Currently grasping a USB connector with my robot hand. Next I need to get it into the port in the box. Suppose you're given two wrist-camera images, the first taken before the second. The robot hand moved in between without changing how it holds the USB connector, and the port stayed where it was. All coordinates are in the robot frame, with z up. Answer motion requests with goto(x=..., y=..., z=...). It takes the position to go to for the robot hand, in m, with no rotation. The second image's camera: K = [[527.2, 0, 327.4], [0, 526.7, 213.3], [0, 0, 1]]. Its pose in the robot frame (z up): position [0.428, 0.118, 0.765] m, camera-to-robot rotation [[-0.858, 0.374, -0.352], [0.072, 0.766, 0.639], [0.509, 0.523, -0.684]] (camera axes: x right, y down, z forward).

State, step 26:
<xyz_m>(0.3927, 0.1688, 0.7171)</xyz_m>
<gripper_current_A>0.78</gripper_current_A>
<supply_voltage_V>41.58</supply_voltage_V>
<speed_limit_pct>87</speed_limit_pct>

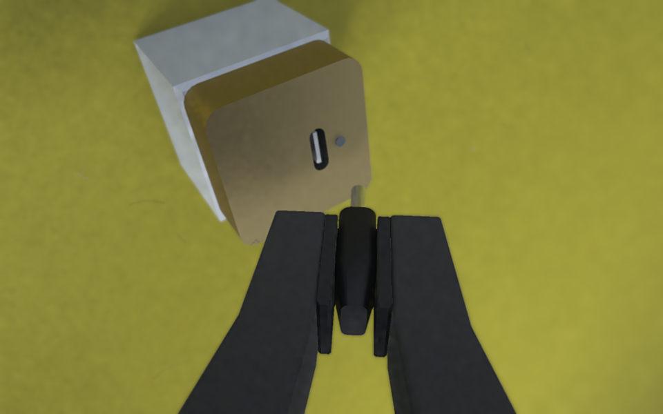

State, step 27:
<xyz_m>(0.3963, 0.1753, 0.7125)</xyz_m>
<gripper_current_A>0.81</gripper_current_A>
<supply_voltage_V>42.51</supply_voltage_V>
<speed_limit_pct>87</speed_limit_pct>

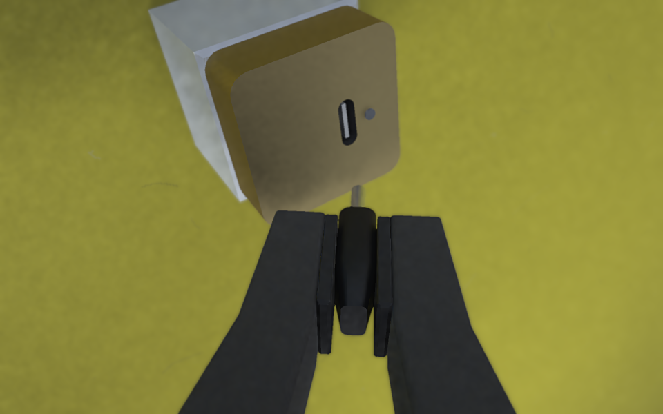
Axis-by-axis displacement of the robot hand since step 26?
(0.0036, 0.0065, -0.0046)
